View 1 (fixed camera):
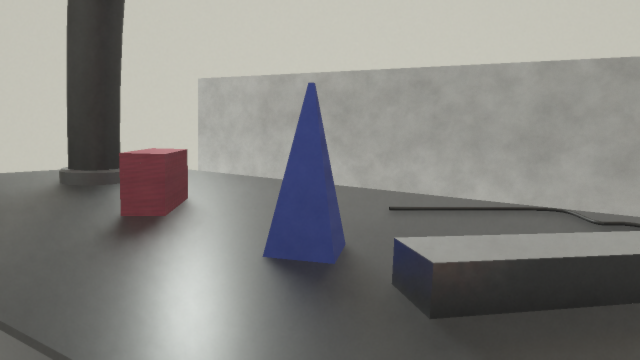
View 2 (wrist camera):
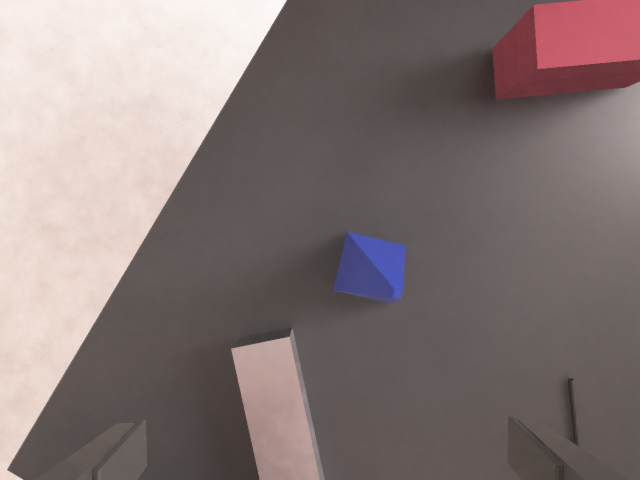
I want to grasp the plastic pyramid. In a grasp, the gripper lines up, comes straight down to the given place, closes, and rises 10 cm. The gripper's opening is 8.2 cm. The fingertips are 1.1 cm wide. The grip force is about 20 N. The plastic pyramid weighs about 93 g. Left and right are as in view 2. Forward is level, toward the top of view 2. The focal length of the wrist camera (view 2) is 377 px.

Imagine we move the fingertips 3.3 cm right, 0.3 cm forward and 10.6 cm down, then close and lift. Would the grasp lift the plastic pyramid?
No

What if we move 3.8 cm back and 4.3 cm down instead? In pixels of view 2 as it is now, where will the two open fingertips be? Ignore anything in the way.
(207, 478) and (444, 476)

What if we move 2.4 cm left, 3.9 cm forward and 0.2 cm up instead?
(32, 274) and (405, 269)

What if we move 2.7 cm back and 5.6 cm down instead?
(217, 427) and (433, 425)

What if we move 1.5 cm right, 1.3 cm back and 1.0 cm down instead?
(222, 470) and (545, 467)

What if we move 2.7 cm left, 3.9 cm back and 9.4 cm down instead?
(182, 408) and (353, 406)

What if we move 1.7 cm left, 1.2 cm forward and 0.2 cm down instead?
(76, 388) and (429, 385)

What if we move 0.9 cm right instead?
(184, 442) and (544, 439)
